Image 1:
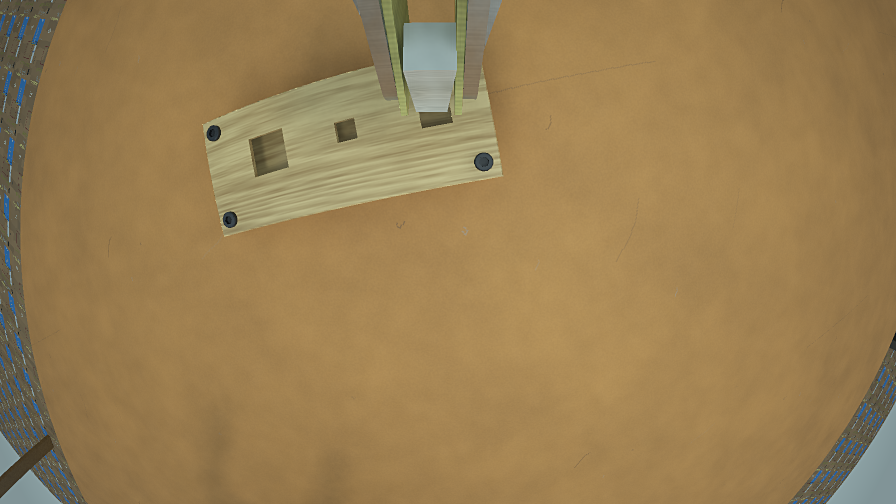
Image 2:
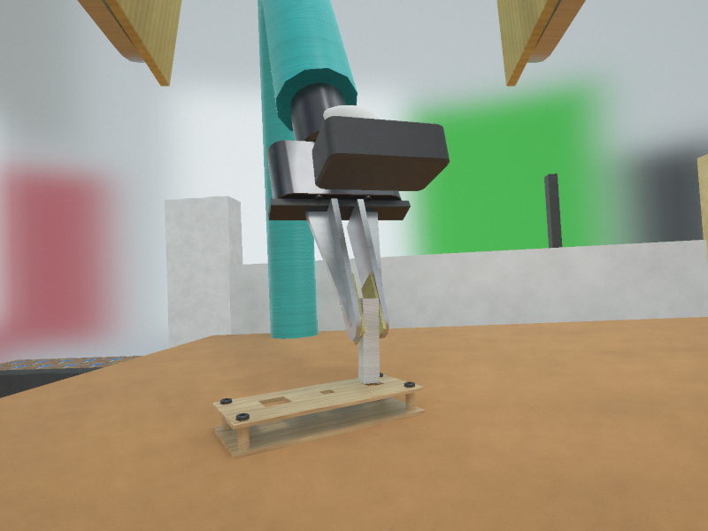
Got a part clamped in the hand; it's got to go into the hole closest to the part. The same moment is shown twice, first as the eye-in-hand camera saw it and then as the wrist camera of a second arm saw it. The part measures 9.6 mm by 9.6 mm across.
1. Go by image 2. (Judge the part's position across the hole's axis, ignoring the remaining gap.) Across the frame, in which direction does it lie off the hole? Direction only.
left

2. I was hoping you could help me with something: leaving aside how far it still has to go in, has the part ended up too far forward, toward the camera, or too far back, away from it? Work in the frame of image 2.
back

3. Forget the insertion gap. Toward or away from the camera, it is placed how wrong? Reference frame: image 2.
Too far away from the camera

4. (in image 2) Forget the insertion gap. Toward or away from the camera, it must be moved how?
Toward the camera

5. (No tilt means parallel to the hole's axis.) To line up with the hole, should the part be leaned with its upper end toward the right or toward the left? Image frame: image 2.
Its upper end should be leaned toward the left.

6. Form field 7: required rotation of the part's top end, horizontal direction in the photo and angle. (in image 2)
Left, 2°

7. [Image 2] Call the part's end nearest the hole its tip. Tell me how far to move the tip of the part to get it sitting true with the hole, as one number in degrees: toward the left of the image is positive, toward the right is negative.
-2°
